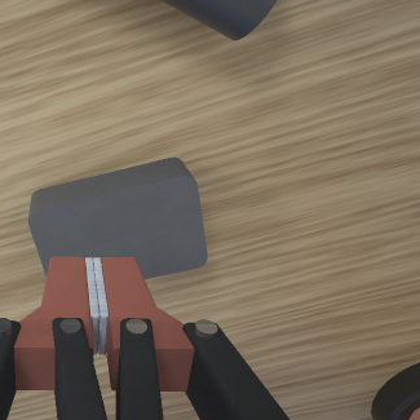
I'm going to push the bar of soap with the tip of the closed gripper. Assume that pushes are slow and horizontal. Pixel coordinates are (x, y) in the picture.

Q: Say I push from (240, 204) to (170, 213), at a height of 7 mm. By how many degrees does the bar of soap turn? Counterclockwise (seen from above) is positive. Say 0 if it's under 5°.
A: 0
